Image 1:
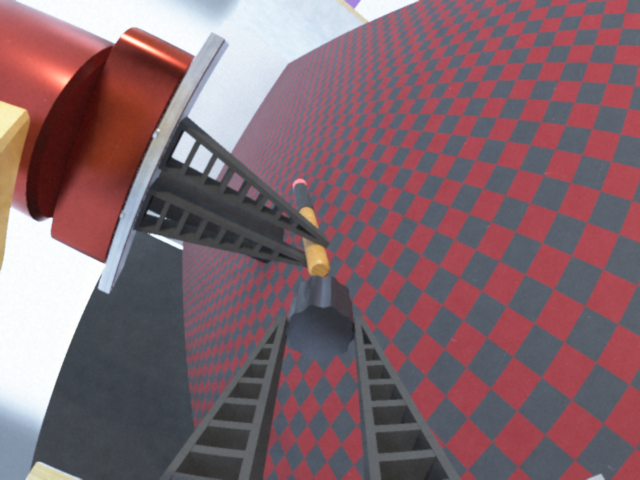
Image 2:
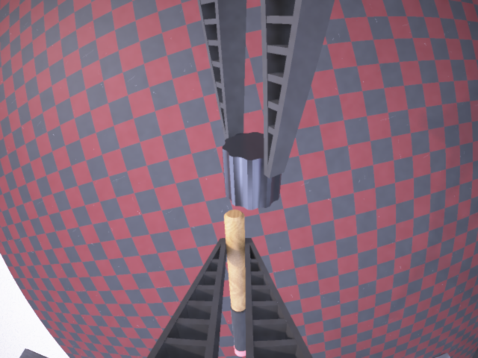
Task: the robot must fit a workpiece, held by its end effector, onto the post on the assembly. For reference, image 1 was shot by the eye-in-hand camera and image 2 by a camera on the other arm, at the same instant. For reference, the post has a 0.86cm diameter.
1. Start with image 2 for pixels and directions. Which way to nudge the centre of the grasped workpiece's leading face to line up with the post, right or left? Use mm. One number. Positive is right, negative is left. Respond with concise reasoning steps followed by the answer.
Leading end at [252, 191], post at [234, 213]
Gap along the axis ≈ 7.6 mm
Pushed straight on, it lands at [252, 207]
Its miss has a component of 18.9 px right
Scale that way ≈ 2.34 px/mm
Offset = 18.9 / 2.34 = 8.1 mm
Final answer: -8.1
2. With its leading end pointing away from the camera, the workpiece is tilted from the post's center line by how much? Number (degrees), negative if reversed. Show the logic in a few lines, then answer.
If it were straight, the workpiece would be seen about 63° from end-on
It's seen about 52° from end-on
Its back end leans 63 - 52 = 11° toward the camera, so its leading end points away from the camera
Final answer: +11
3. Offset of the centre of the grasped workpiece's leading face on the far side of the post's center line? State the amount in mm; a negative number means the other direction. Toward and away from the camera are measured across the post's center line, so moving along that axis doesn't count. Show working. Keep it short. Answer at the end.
Image 2: leading end at [252, 191], post at [234, 213]
Image 1: leading end at [321, 301], post at [319, 270]
Let g be the gap along the axis, d the offset away from image 2's camera, and s the offset to the right in image 2
s ≈ 8.1 mm
In image 2 it looks 8.9 mm out along the axis: 0.85 g + 0.53 d - 0.02 s = 8.9
In image 1 it looks -1.9 mm across the axis (right is positive): 0.72 d - 0.69 s = -1.9
Solving: g = 7.5 mm, d = 5.1 mm
Final answer: +5.1
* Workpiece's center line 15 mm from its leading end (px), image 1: [320, 322]
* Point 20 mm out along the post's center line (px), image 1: [326, 299]
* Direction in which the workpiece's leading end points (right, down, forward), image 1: [0.00, -0.35, 0.94]
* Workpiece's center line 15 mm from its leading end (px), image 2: [252, 161]
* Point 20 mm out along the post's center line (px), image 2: [232, 169]
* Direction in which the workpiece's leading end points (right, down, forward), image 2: [0.01, 0.81, 0.59]
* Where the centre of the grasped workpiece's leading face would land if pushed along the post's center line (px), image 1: [319, 290]
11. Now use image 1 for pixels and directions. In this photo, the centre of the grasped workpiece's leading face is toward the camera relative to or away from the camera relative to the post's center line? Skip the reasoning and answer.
Away
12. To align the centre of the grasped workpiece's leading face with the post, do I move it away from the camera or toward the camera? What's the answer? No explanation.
Toward
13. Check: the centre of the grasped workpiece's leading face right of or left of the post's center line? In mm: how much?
1.8 mm left
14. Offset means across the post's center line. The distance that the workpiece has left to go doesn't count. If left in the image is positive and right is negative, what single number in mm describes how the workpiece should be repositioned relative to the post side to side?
-1.8 mm
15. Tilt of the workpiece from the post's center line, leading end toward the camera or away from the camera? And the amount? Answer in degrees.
7 degrees away
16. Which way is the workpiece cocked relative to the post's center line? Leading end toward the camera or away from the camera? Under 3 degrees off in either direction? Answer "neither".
Away
